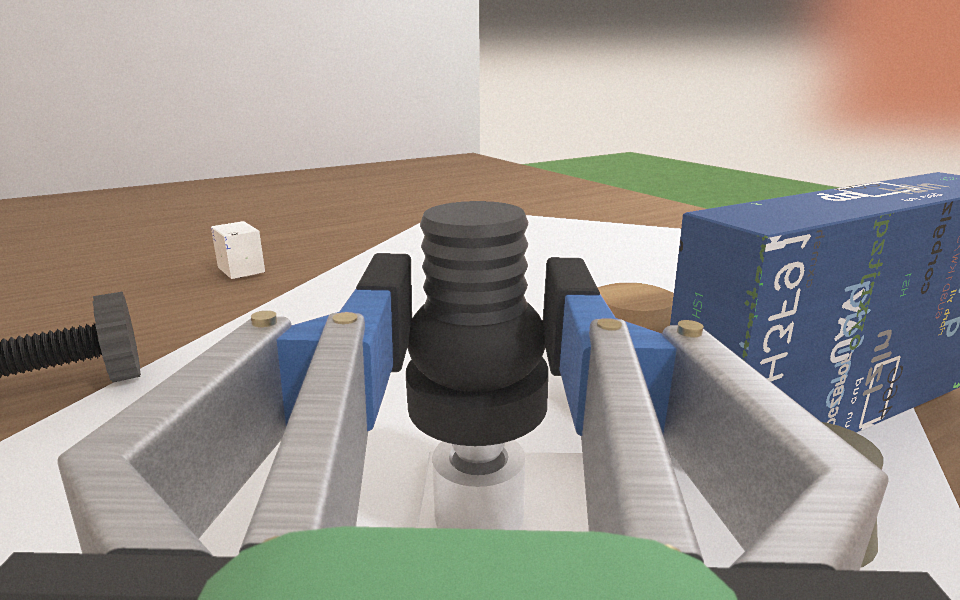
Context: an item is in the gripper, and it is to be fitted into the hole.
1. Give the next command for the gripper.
It's lined up and straight, so push it straight in.

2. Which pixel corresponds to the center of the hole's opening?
(478, 456)

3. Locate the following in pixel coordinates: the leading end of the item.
(478, 449)

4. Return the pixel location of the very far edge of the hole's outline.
(478, 440)

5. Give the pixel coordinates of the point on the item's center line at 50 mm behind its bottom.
(475, 286)

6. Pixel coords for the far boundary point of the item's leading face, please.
(478, 436)

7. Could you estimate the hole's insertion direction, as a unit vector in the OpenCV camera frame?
[0.01, 0.93, 0.37]

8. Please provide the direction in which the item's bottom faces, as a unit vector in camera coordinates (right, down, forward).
[0.02, 0.93, 0.37]

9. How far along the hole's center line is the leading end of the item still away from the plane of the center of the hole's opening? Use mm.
2.3 mm

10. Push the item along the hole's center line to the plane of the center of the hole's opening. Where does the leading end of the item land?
(478, 456)

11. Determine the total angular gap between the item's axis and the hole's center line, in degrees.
0°
